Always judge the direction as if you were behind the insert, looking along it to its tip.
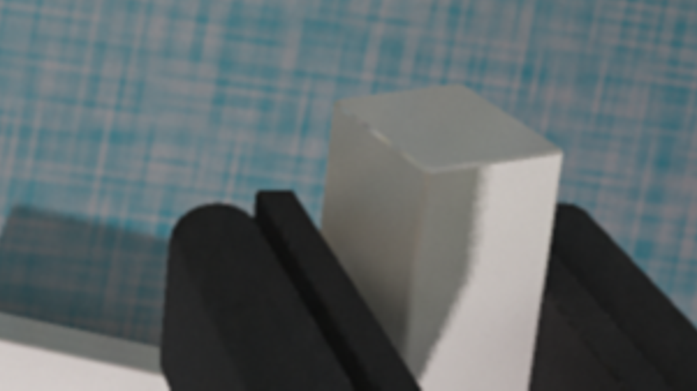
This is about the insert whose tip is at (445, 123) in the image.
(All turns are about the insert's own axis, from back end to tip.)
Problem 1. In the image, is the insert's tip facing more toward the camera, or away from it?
toward

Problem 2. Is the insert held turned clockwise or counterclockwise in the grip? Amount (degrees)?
clockwise, 15°
